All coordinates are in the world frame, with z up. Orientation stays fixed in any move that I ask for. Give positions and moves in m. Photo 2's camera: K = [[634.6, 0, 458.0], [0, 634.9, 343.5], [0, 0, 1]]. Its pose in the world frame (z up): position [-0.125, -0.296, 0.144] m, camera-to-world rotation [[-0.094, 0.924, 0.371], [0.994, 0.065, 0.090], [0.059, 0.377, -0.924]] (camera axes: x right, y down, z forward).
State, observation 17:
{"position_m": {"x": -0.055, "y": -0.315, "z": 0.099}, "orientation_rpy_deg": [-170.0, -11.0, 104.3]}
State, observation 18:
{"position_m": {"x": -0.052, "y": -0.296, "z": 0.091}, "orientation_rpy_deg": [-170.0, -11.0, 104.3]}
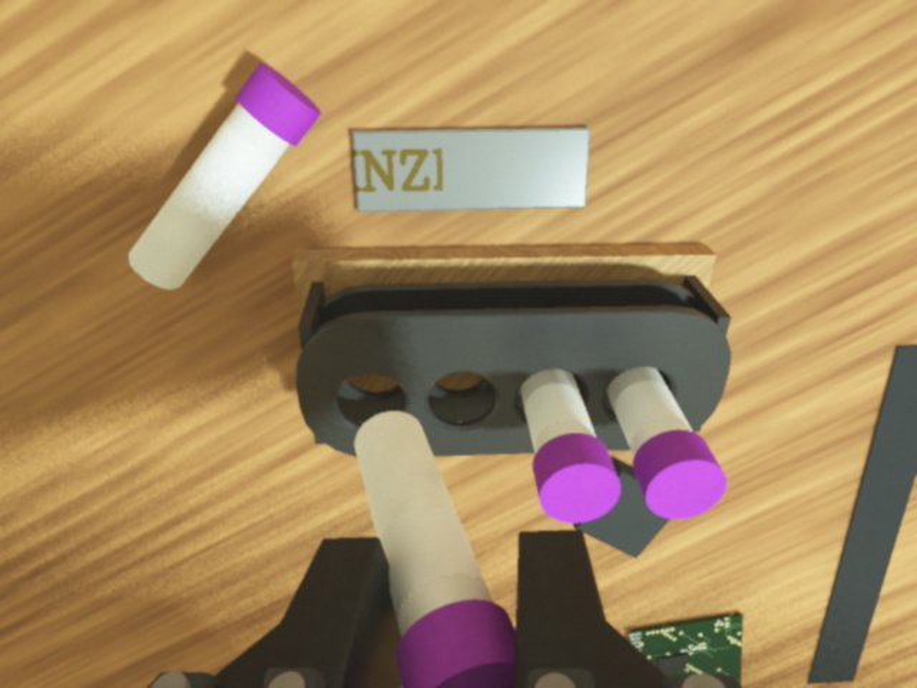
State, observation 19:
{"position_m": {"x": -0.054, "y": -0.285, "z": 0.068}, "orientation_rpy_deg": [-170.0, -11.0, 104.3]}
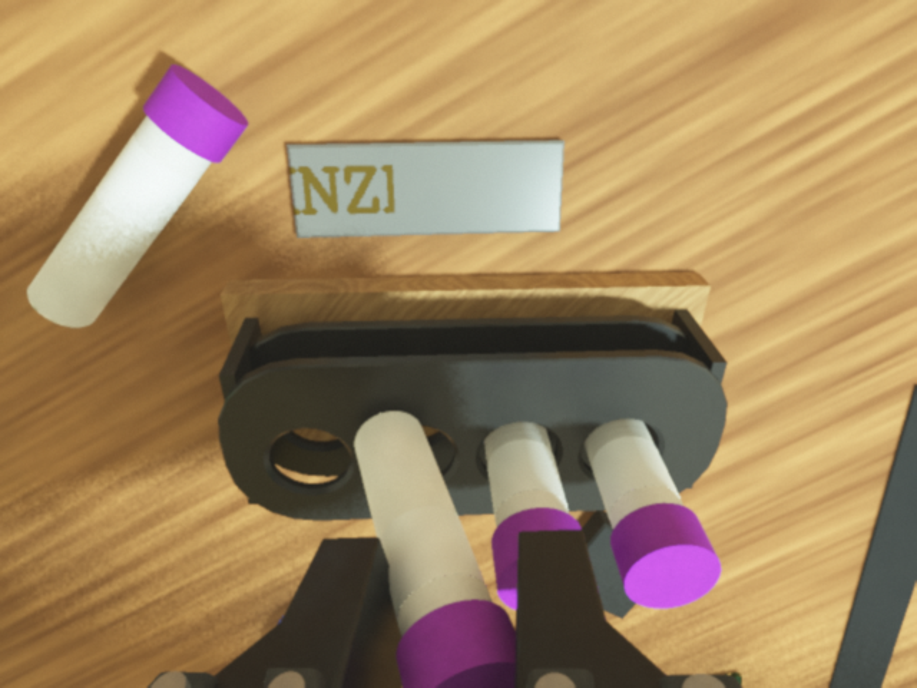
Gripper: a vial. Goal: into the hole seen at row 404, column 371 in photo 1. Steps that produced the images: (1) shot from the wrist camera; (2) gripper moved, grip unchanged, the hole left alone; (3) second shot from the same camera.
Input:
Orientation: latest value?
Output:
[-170.0, -11.0, 104.3]

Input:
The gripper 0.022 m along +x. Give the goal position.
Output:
{"x": -0.032, "y": -0.285, "z": 0.068}

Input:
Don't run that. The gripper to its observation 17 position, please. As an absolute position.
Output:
{"x": -0.055, "y": -0.315, "z": 0.099}
